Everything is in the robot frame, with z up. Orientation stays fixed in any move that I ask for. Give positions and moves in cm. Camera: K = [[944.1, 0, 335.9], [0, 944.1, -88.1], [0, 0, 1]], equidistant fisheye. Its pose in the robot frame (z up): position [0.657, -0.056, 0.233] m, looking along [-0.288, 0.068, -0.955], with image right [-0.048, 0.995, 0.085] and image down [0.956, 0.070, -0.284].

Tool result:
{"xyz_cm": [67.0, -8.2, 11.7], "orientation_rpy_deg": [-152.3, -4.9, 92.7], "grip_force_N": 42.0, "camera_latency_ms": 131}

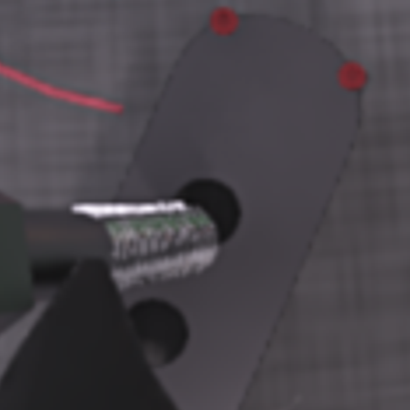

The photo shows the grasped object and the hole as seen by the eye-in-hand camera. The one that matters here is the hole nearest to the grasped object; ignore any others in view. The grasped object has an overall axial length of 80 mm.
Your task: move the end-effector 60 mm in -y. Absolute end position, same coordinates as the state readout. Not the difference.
[67.0, -14.2, 11.7]
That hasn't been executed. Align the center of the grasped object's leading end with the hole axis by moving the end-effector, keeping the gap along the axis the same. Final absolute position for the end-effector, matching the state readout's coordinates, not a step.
[66.6, -8.0, 11.7]
